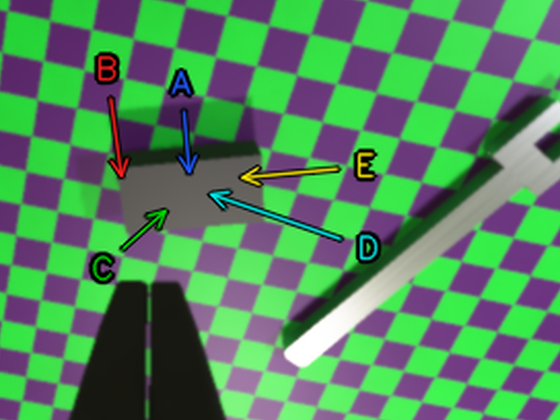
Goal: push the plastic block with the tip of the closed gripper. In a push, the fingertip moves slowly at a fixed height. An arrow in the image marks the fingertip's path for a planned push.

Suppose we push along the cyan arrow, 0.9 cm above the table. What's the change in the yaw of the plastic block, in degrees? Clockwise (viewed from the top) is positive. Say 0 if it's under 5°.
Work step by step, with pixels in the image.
The push goes from [340, 238] to [211, 194].
In the image, it goes mostly left.
The center of mass is at [190, 186].
The push's line passes through the center of mass.
Pushing left, through the center of mass, slides it with almost no turn.
Answer: 0
